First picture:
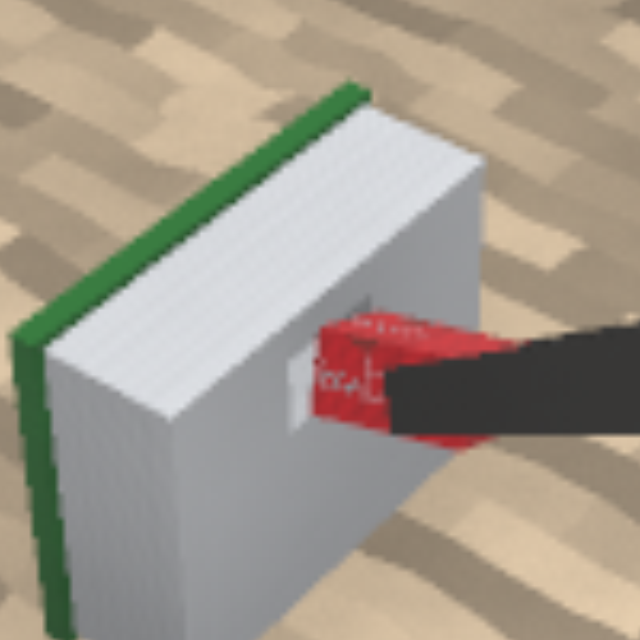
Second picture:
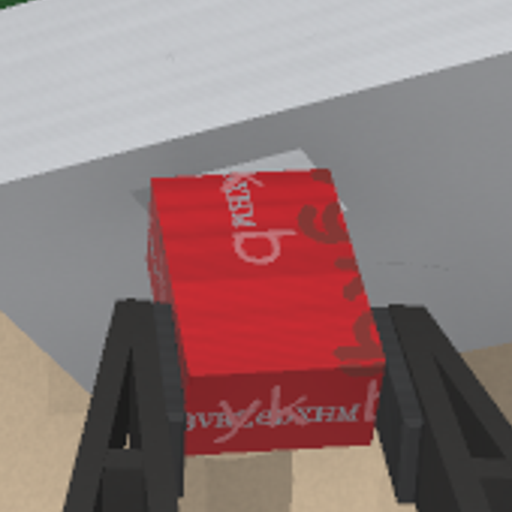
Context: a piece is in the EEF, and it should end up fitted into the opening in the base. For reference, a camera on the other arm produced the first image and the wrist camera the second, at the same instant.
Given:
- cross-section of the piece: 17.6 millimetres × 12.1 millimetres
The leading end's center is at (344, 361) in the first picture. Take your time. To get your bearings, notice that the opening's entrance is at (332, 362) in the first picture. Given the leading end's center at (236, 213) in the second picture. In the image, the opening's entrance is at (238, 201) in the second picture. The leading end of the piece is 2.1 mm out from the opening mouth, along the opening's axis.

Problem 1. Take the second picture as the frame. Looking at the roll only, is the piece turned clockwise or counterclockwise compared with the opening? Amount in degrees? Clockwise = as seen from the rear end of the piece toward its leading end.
clockwise, 28 degrees
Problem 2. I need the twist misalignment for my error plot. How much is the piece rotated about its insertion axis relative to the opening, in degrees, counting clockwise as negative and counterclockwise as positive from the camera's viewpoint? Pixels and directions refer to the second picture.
-28°
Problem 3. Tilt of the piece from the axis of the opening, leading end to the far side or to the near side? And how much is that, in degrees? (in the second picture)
far side, 10 degrees
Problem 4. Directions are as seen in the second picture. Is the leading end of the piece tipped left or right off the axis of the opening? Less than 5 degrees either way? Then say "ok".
left
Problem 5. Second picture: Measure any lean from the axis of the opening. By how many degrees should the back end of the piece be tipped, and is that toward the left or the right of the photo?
7°, toward the left.
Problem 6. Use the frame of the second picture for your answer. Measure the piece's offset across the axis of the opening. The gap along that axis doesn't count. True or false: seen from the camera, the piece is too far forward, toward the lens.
True
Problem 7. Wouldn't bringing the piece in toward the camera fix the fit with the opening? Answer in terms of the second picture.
No
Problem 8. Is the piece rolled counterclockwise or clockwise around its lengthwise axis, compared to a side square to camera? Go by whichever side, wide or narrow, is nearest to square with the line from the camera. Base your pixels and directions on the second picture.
clockwise
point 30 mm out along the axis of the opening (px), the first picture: (511, 453)
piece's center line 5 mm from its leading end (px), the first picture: (376, 368)
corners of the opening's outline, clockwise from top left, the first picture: (289, 362), (372, 291), (372, 361), (290, 432)
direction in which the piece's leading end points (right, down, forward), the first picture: [-0.90, -0.21, 0.37]
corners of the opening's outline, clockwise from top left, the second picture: (129, 191), (301, 148), (348, 210), (181, 249)
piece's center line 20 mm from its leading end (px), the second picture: (275, 381)
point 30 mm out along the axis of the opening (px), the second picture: (263, 494)
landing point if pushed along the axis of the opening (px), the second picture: (234, 195)
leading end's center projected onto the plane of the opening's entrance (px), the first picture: (332, 355)
